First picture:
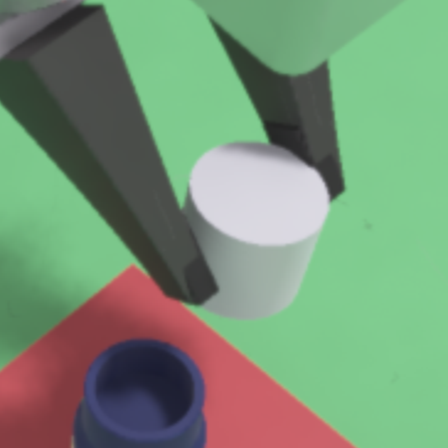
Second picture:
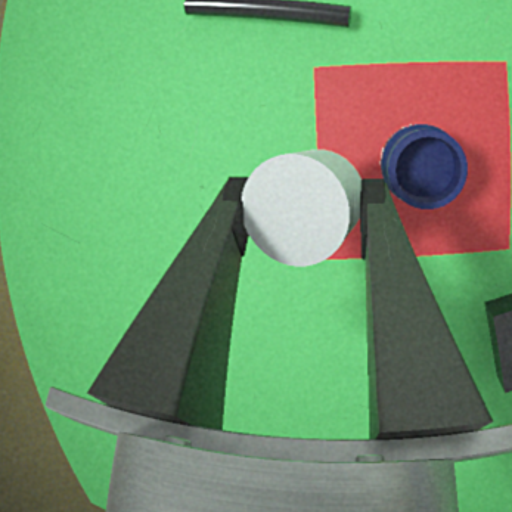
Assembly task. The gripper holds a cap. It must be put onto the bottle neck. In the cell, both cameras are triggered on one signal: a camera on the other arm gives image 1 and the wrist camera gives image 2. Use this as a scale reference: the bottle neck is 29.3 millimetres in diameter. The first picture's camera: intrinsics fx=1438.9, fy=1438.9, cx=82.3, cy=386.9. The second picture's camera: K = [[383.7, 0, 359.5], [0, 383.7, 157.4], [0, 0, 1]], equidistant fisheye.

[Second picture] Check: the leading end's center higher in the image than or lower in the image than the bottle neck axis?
lower
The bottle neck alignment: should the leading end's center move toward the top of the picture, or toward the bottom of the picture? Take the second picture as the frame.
up
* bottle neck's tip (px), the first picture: (144, 388)
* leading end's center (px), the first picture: (235, 268)
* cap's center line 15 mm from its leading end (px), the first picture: (248, 228)
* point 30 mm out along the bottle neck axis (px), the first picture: (152, 319)
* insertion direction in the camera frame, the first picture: [-0.02, 0.51, 0.86]
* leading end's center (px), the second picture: (318, 195)
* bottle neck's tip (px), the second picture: (428, 170)
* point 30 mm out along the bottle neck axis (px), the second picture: (443, 181)
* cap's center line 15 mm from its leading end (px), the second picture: (306, 203)
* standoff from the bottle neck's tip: 3.5 mm
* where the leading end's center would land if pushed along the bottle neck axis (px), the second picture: (320, 194)
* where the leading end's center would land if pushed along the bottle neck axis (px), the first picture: (233, 276)
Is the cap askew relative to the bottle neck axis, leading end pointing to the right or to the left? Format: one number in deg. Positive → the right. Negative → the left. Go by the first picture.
-5
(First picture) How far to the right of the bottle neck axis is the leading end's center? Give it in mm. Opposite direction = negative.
17.2
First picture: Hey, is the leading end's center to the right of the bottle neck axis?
yes
